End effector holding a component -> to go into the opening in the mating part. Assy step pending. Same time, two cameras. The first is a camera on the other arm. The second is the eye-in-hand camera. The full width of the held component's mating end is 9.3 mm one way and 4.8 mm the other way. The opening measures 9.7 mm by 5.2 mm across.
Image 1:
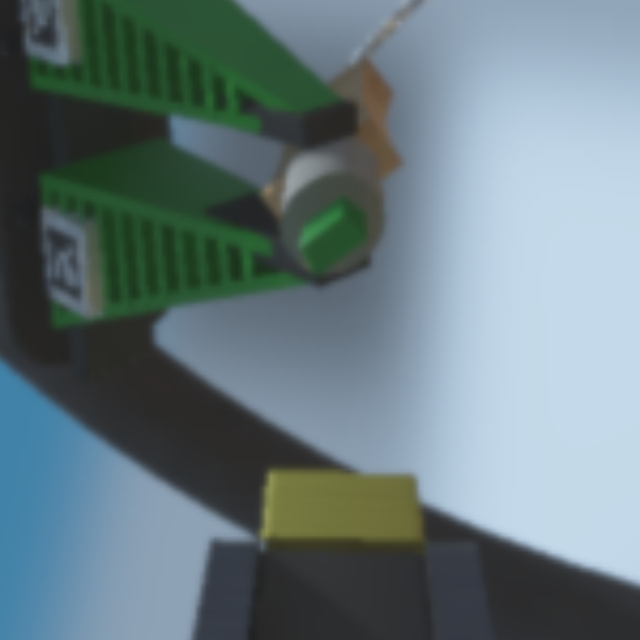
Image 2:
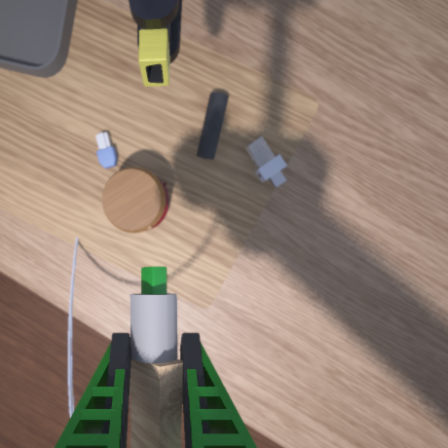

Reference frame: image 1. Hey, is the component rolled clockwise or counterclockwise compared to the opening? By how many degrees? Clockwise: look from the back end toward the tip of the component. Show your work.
Across its tip, its midline runs from [306, 263] to [357, 226]
Matched to the opening, that would run from [300, 244] to [363, 245]
So it's rolled about 37° clockwise
So: Clockwise, 37°

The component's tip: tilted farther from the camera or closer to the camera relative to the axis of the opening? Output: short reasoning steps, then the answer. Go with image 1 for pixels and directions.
Tip at [332, 244]
30 mm back along its center line: [333, 175]
If it were straight, that would be at [334, 169]
The difference has a component of 6.7 px farther from the camera
At about 6.2 px/mm, that's 6.7 / 6.2 = 1.1 mm
Its back end leans asin(1.1 / 30) = 2° that way, so its tip points closer to the camera
So: Closer
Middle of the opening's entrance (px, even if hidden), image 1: [343, 518]
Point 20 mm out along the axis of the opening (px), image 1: [343, 399]
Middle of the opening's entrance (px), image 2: [154, 74]
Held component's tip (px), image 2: [152, 266]
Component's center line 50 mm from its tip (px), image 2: [154, 428]
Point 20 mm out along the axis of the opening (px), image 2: [153, 135]
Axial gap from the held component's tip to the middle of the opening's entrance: 62.3 mm
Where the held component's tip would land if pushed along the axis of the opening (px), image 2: [157, 70]
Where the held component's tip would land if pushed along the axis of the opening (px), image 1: [325, 530]
